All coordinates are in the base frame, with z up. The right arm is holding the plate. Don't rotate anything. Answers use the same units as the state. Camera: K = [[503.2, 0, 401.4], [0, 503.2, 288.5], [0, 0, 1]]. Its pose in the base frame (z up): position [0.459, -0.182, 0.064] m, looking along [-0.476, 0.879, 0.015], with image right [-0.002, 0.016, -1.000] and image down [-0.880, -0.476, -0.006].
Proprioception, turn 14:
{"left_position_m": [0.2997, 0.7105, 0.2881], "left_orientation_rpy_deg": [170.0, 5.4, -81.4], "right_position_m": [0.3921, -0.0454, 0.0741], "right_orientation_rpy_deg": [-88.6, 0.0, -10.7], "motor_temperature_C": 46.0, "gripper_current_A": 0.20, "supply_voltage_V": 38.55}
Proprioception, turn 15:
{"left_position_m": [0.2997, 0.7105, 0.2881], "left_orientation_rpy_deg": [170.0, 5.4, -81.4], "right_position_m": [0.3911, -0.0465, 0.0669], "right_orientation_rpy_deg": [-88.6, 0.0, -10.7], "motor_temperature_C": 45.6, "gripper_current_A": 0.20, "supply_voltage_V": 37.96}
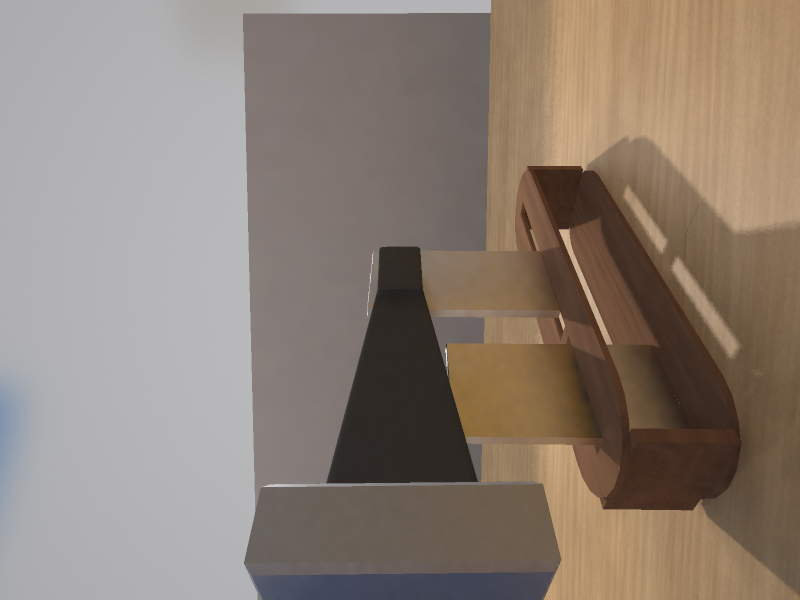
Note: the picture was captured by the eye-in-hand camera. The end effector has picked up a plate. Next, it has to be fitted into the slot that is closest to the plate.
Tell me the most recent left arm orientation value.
[170.0, 5.4, -81.4]

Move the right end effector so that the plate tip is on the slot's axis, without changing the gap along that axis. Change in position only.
[-0.0032, -0.0027, 0.0000]

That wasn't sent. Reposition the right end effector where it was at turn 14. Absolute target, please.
[0.3921, -0.0454, 0.0741]

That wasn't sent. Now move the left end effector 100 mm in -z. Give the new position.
[0.2997, 0.7105, 0.1881]
